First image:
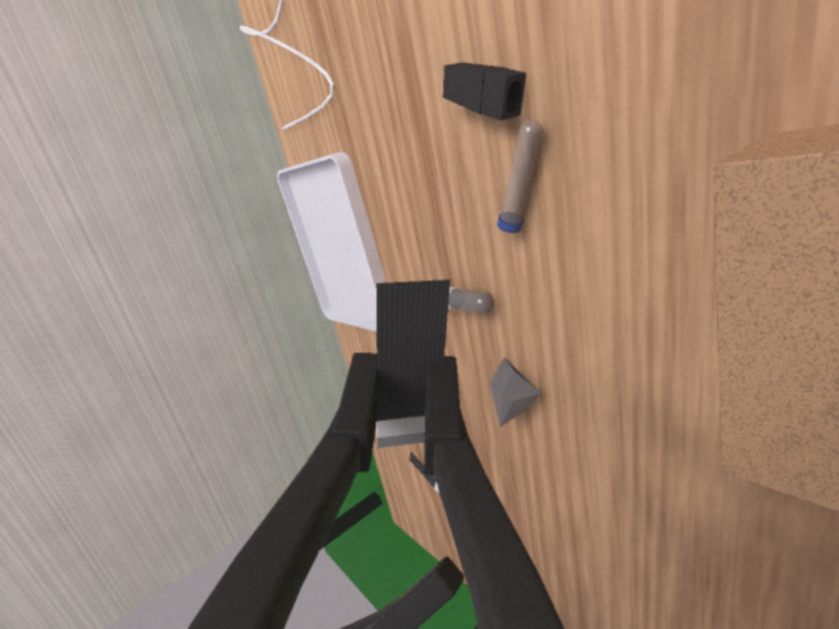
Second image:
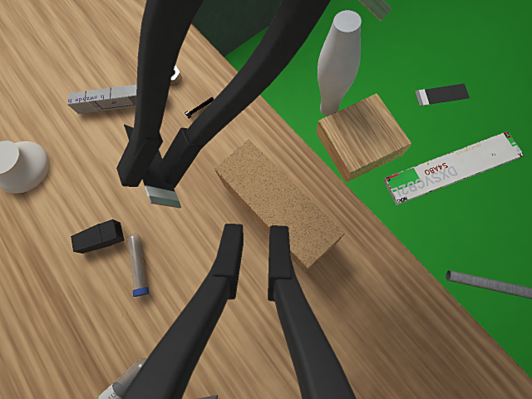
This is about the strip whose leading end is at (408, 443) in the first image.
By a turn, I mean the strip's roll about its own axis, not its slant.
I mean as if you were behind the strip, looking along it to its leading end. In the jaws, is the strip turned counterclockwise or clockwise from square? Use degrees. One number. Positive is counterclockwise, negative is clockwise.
14

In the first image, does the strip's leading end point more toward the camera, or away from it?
Away

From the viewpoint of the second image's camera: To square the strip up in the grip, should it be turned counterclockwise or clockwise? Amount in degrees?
Counterclockwise, 14°

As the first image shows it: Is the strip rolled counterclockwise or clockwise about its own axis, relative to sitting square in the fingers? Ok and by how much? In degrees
Counterclockwise, 14°
